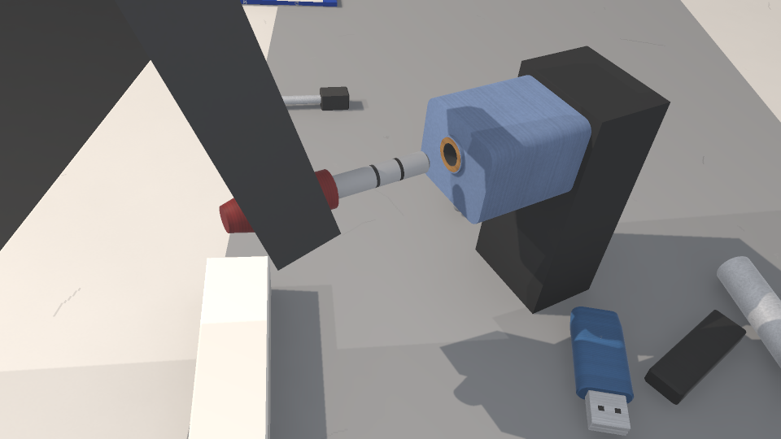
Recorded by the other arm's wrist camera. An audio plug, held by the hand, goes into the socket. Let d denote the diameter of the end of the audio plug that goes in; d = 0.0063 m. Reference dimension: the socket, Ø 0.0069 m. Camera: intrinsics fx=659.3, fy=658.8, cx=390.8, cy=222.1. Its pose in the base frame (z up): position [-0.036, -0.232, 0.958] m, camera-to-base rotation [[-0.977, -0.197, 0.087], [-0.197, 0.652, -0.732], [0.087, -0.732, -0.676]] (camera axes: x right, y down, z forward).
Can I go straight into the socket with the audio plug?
Yes. It's lined up and straight, so slide it straight in.
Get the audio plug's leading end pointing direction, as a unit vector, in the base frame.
[-0.75, -0.66, 0.00]
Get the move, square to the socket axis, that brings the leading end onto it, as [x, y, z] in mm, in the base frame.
[-0.2, 0.2, 0.0]
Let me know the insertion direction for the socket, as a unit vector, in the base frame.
[-0.75, -0.66, 0.00]
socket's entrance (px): [450, 154]
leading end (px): [425, 161]
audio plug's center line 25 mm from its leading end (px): [346, 184]
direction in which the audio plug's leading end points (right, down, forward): [0.87, -0.28, 0.41]
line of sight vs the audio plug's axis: 61.2°
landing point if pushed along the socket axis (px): [449, 154]
